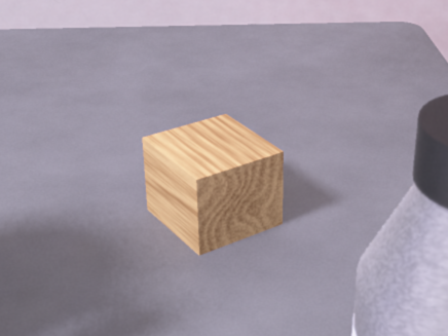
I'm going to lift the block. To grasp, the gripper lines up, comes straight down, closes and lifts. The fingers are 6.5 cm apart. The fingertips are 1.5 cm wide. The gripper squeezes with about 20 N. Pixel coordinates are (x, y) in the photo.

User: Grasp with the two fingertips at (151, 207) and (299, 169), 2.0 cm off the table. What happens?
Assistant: It's held firmly, and lifts cleanly.
